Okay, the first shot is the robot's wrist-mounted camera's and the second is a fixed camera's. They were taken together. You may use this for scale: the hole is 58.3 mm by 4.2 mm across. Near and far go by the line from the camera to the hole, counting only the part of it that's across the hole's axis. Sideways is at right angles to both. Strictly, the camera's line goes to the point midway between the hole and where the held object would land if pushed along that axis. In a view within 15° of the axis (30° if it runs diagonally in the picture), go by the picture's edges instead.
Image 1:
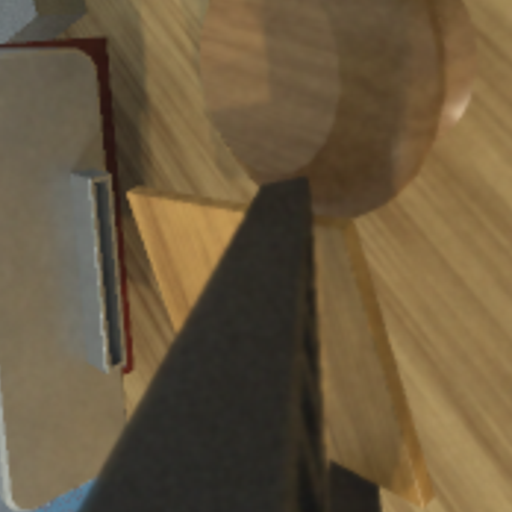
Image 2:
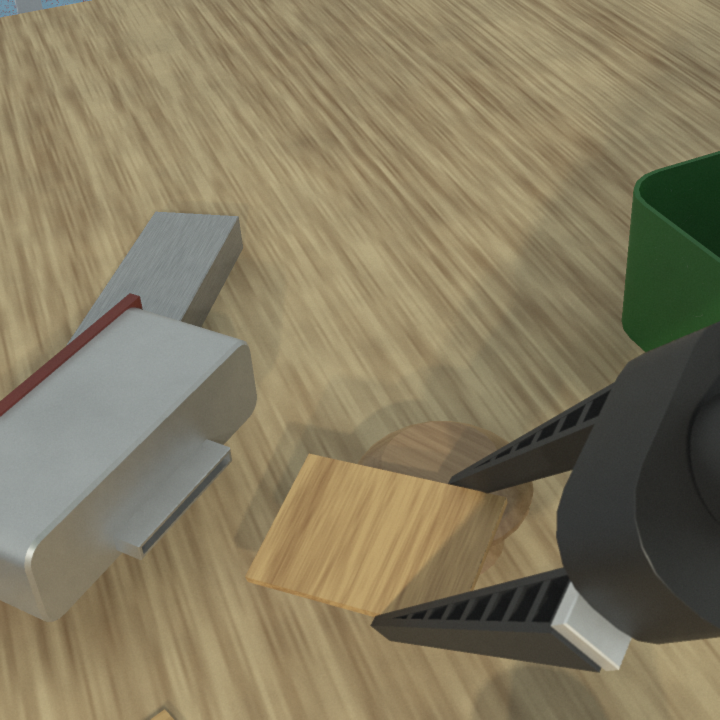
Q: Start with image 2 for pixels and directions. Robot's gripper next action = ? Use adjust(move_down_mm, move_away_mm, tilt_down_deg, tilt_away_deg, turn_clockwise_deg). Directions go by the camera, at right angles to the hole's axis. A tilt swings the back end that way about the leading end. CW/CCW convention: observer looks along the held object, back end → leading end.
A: adjust(7.5, -0.4, 6, 0, 13)
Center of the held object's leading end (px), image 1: (167, 288)
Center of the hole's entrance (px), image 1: (108, 274)
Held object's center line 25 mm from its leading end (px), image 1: (218, 307)
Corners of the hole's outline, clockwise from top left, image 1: (94, 182), (107, 179), (122, 362), (110, 367)
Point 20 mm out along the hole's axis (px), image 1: (143, 289)
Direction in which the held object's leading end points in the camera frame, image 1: [-0.65, 0.03, 0.76]
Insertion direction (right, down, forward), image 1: [-0.70, -0.04, 0.71]
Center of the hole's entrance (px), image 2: (187, 501)
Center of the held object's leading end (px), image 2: (279, 515)
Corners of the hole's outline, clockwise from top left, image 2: (228, 453), (230, 460), (143, 554), (141, 547)
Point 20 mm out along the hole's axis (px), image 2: (229, 517)
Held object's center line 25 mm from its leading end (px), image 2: (337, 529)
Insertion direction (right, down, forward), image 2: [-0.87, -0.26, 0.42]
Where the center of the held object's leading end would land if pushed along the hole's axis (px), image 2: (195, 484)
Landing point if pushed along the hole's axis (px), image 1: (94, 258)
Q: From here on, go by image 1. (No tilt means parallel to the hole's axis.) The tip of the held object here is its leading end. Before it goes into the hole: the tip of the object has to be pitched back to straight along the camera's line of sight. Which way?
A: Toward the lens
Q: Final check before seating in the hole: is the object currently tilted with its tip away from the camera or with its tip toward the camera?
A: It is tilted with its tip 6° away from the camera.
